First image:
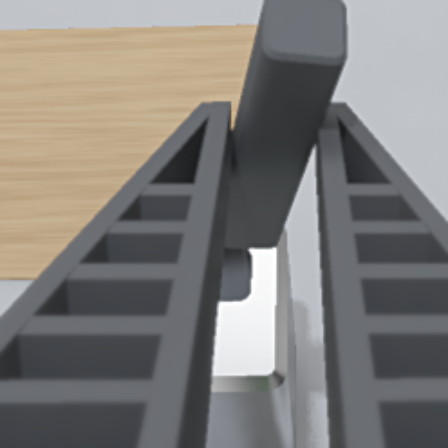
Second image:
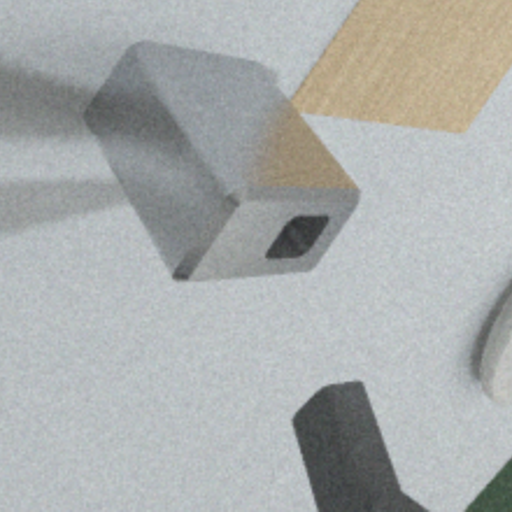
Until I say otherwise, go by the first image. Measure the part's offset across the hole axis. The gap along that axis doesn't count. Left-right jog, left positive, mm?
5.2 mm

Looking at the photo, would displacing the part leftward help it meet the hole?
Yes

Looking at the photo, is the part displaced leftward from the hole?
No

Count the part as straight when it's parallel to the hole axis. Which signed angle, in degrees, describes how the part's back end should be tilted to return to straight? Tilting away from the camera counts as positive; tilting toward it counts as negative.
+7°

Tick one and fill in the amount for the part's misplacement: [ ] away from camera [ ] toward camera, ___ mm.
Toward camera, 9.1 mm

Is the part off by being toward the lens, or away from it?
Toward the lens, 9.1 mm.

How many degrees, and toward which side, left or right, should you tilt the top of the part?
11 degrees, left

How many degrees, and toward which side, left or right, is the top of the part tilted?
11 degrees, right

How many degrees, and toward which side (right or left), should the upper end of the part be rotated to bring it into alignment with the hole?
11° to the left
